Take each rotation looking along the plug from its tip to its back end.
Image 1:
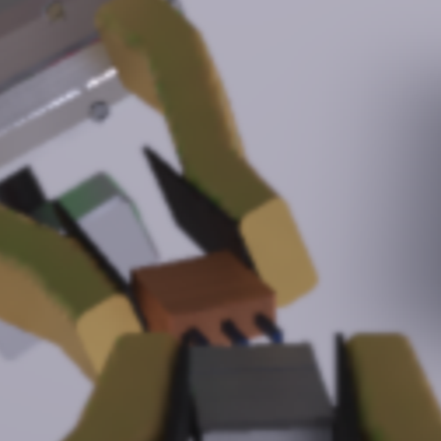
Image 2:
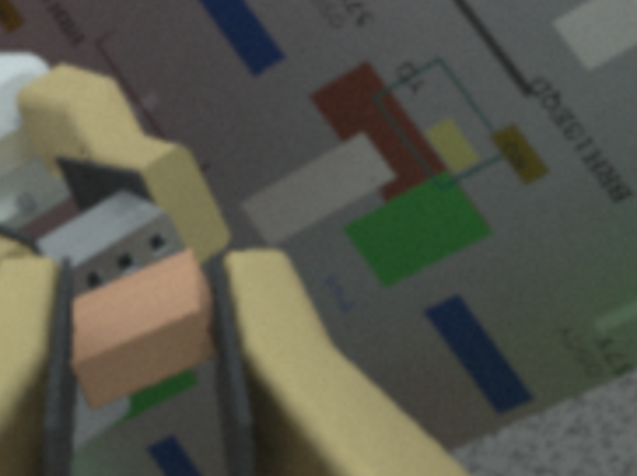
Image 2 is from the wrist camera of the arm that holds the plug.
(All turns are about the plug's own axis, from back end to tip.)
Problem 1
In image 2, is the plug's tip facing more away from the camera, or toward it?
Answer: Away

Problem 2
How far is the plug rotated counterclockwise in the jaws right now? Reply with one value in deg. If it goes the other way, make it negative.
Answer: -21.5
